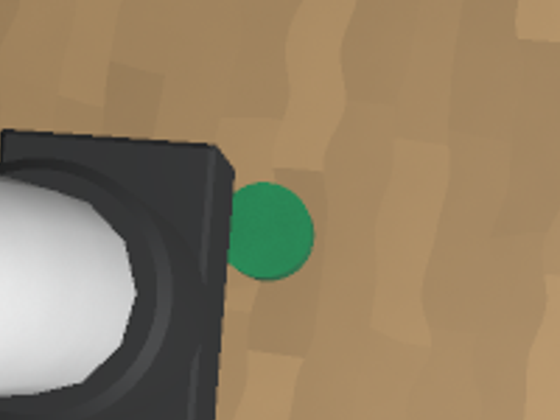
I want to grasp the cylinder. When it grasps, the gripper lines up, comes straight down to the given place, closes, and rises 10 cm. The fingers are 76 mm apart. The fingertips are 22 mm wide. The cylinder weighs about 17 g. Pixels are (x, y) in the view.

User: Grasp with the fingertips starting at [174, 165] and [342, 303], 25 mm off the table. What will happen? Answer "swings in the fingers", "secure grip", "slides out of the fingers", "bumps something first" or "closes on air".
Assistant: closes on air
